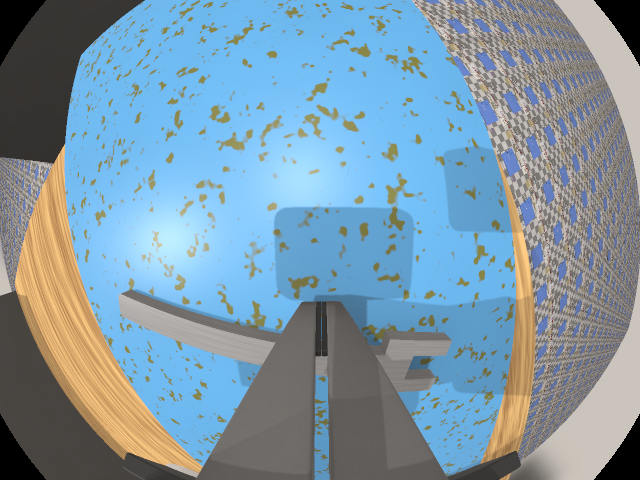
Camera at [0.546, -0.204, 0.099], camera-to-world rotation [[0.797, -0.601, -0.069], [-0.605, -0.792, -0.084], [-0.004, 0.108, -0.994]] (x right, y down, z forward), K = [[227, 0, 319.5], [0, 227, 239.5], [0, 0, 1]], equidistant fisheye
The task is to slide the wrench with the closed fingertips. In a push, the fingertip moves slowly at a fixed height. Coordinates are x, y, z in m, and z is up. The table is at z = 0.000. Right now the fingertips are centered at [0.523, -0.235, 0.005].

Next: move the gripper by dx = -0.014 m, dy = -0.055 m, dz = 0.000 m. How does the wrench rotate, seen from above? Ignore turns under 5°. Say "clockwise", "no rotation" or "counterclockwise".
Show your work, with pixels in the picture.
The push goes from [321, 304] to [361, 387].
In the picture, it goes mostly down.
The center of mass is at [280, 351].
The push's line passes right of the center of mass.
Pushing down, right of the center of mass, turns it clockwise.
Answer: clockwise
